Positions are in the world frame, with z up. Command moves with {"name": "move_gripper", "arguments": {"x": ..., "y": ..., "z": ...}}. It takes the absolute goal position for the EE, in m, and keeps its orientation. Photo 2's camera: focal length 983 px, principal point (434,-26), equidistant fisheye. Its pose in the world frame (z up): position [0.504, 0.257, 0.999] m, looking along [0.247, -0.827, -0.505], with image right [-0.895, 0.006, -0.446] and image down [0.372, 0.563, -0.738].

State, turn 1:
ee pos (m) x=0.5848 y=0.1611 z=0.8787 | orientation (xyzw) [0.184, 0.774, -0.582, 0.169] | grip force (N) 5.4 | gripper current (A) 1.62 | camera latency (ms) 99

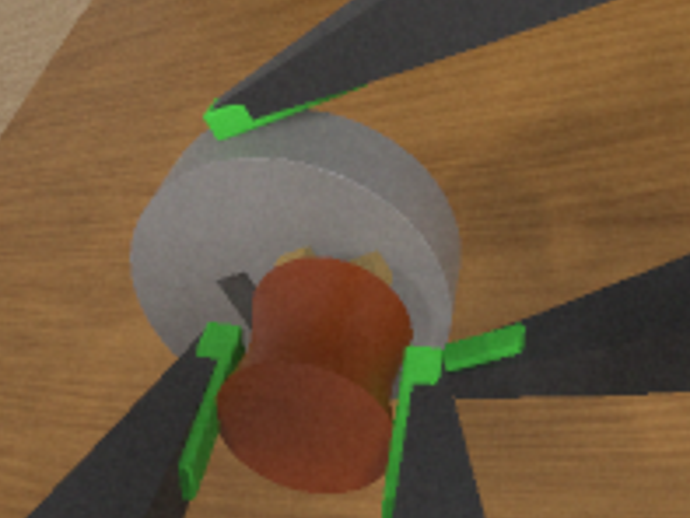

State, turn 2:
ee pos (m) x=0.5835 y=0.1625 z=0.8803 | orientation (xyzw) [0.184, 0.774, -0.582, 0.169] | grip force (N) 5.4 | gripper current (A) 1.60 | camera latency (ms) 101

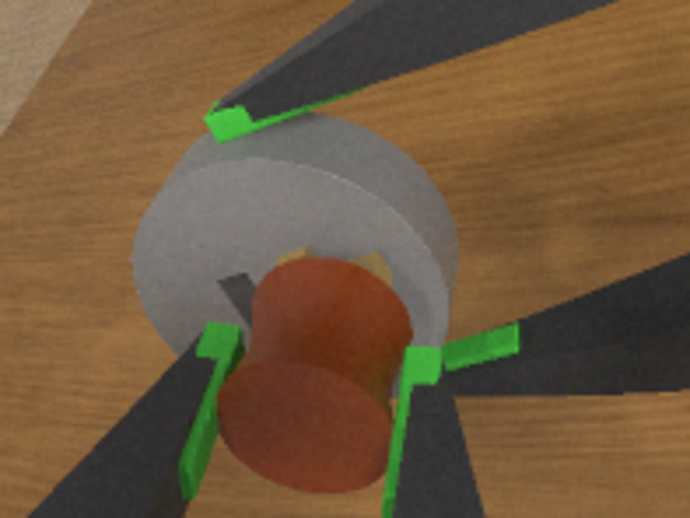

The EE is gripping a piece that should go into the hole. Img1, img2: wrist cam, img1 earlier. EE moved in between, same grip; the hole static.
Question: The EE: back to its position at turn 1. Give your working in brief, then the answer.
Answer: Now at x=0.5835 y=0.1625 z=0.8803
Move by x=0.0013 y=-0.0014 z=-0.0016
x: 0.5835 + 0.0013 = 0.5848
y: 0.1625 - 0.0014 = 0.1611
z: 0.8803 - 0.0016 = 0.8787
Final answer: {"name": "move_gripper", "arguments": {"x": 0.5848, "y": 0.1611, "z": 0.8787}}
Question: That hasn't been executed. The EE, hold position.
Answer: {"name": "move_gripper", "arguments": {"x": 0.5835, "y": 0.1625, "z": 0.8803}}
